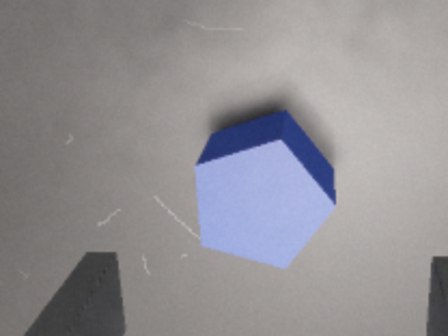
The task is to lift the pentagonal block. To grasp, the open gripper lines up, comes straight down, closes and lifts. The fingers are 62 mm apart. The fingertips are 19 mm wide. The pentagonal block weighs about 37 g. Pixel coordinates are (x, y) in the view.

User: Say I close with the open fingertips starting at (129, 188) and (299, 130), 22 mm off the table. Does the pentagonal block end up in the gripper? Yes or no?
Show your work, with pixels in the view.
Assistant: Way in: clear.
The fingers overlap it by 6 mm from their tips.
Width at the pads: 35 mm
Once gripped, the pads press on it about 20° from head-on.
Weight: about 37 g
Center of mass: (263, 187), 16 mm horizontally from the middle of where it's gripped
The pads can hold that.
Answer: Yes
